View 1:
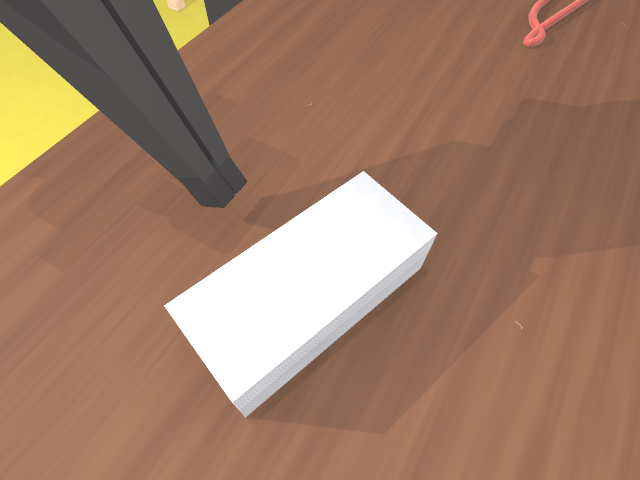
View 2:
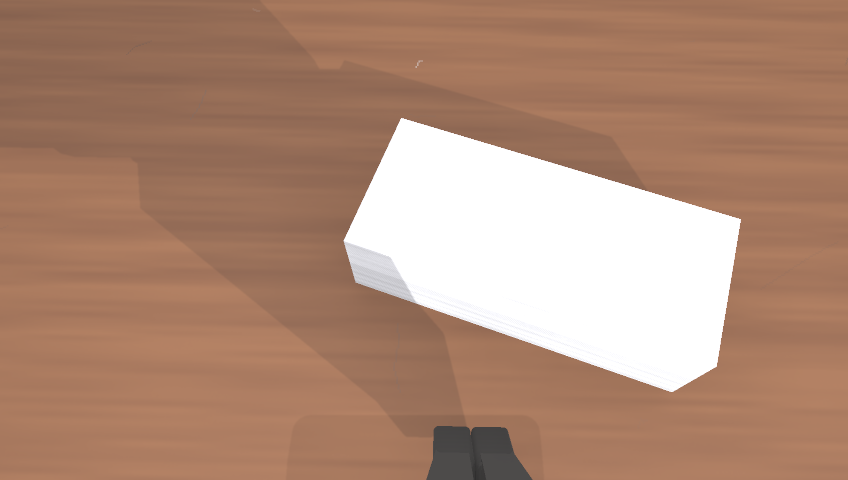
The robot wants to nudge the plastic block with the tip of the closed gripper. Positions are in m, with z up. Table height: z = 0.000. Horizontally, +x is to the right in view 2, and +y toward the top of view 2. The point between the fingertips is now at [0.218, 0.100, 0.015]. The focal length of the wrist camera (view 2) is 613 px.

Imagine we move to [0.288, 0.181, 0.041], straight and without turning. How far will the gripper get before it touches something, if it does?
About 0.033 m
